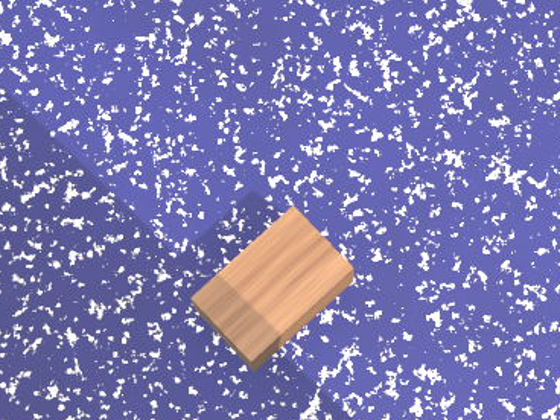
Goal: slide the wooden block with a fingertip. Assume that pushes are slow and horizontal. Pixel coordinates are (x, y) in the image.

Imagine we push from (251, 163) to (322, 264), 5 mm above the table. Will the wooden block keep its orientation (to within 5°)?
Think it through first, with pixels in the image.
In the image, it goes mostly down.
The center of mass is at (273, 289).
The push's line passes right of the center of mass.
Pushing down, right of the center of mass, turns it clockwise.
Answer: No
